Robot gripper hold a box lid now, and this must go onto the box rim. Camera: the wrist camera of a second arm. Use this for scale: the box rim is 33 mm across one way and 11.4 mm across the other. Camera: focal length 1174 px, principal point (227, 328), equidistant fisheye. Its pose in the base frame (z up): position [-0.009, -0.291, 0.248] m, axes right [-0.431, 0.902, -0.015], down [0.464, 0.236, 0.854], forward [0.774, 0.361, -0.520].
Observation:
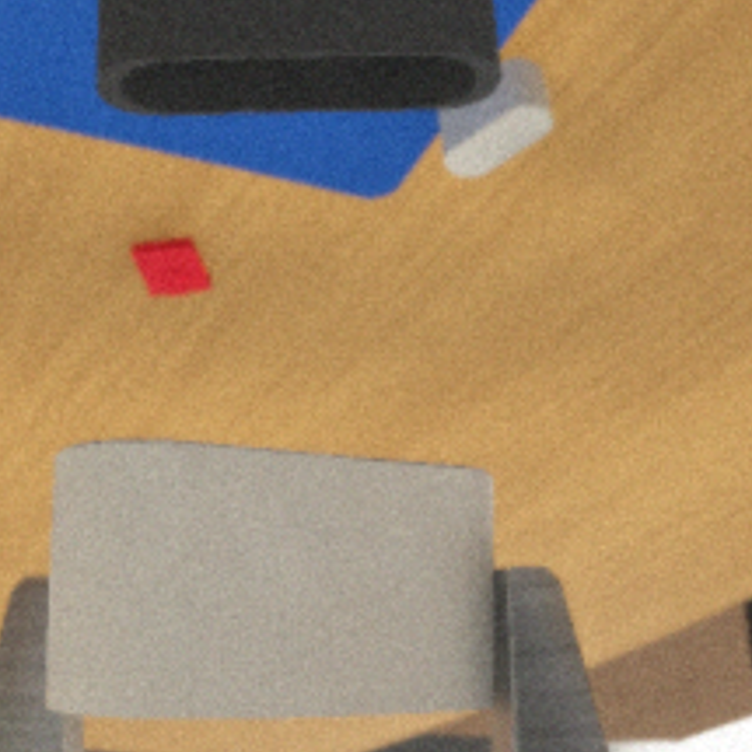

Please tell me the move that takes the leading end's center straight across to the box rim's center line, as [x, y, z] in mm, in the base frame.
[-8.6, -2.5, 2.9]
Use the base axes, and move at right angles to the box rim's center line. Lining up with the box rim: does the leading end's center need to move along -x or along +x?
-x
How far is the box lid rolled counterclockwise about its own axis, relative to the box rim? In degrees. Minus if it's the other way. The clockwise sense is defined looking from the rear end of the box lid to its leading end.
-28
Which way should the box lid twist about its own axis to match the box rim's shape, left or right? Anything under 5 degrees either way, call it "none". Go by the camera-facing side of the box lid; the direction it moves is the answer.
Left
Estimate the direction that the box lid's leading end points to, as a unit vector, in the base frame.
[-0.25, -0.12, -0.96]
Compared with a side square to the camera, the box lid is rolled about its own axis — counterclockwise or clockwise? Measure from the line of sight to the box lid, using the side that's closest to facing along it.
Clockwise
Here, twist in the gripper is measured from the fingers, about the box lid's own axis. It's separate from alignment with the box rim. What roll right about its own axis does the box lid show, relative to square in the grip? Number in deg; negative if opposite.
+28
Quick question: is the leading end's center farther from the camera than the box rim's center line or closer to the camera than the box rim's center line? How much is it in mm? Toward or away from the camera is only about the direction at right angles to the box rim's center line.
Farther, 9.2 mm
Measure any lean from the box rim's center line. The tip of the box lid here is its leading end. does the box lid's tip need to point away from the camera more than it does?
no
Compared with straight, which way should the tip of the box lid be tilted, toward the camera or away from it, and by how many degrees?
Toward the camera, 2°
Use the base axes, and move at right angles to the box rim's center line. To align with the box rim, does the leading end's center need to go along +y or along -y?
-y
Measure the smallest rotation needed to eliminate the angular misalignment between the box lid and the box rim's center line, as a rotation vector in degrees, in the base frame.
[-2, 2, 0]
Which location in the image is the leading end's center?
(284, 468)
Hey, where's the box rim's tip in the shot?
(298, 84)
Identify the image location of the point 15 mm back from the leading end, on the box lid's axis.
(282, 651)
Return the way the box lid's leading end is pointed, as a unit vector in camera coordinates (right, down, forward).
[0.02, -0.96, 0.27]
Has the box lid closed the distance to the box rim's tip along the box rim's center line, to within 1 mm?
No
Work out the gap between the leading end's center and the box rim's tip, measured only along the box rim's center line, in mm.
29.9 mm
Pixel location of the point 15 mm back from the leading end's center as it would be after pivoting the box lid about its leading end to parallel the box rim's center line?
(286, 650)
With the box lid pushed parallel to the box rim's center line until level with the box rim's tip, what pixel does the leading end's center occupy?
(277, 129)
